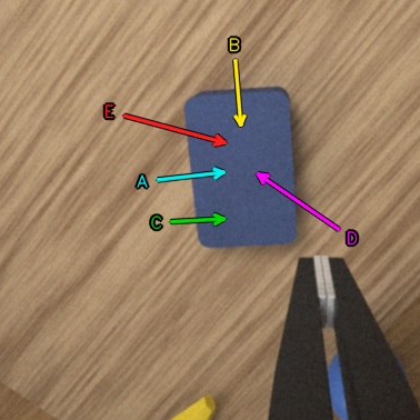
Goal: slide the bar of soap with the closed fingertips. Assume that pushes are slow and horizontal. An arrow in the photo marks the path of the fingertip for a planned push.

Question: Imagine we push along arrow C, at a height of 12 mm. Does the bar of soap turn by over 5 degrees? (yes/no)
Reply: yes
